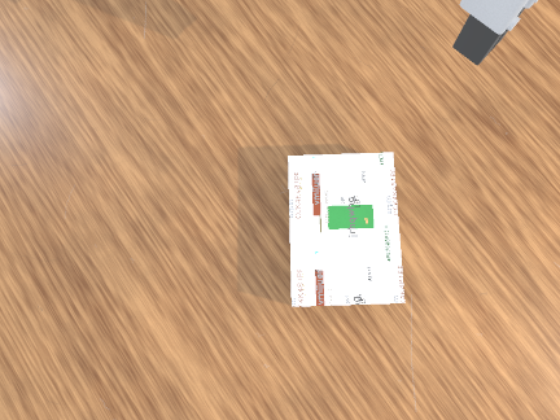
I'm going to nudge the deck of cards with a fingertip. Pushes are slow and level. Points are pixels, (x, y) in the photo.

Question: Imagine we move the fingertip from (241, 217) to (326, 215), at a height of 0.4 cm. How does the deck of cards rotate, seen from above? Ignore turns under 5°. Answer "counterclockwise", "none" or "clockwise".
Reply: clockwise
